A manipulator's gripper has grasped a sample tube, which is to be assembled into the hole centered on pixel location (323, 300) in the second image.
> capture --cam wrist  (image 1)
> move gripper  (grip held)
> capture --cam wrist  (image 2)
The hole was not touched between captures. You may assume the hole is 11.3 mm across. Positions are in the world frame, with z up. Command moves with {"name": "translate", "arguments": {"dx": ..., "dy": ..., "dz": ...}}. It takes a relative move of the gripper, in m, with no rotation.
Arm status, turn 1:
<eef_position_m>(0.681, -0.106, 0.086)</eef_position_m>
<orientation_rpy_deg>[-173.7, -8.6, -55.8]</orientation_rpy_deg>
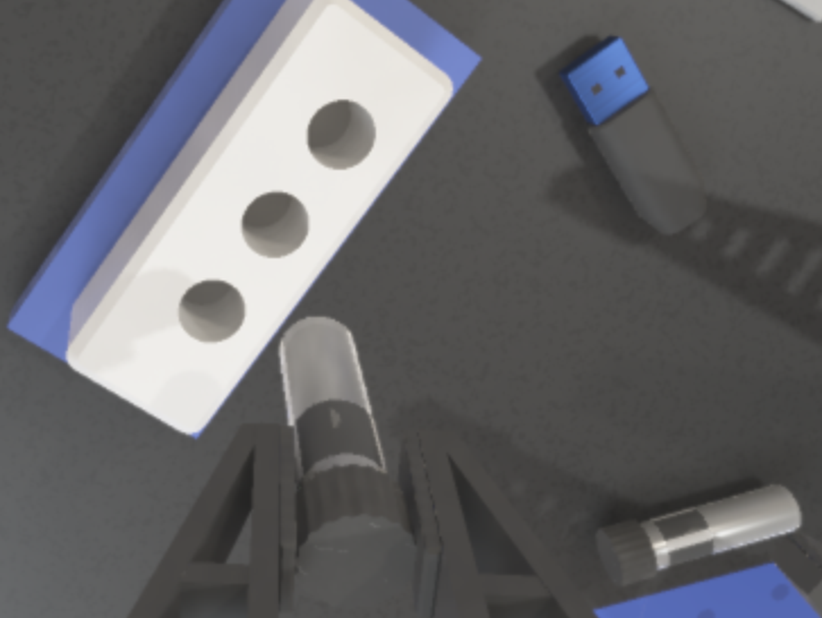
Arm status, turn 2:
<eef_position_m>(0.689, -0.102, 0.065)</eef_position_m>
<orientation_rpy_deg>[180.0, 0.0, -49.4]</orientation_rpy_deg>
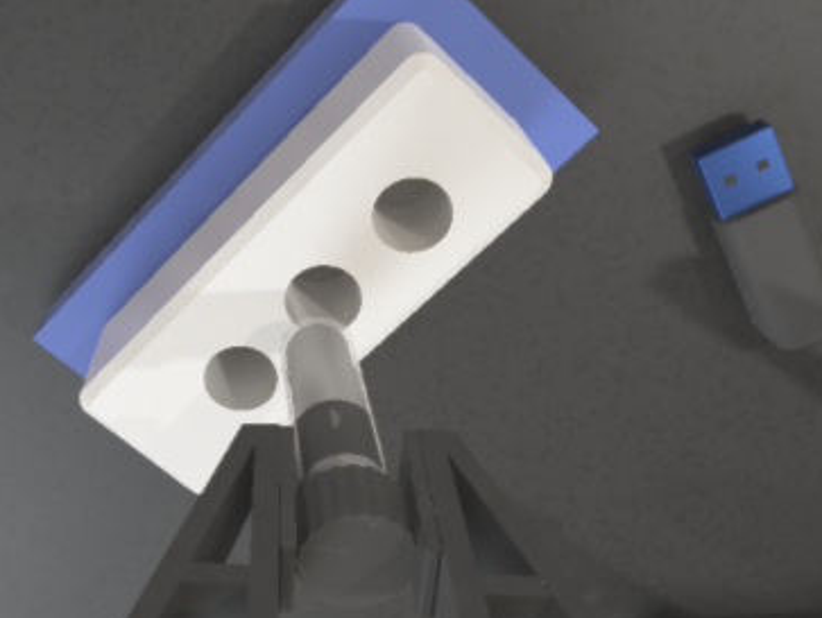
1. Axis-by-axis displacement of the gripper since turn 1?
(0.008, 0.004, -0.021)
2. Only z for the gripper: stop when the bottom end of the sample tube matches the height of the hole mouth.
{"name": "translate", "arguments": {"dx": 0.000, "dy": 0.000, "dz": -0.007}}
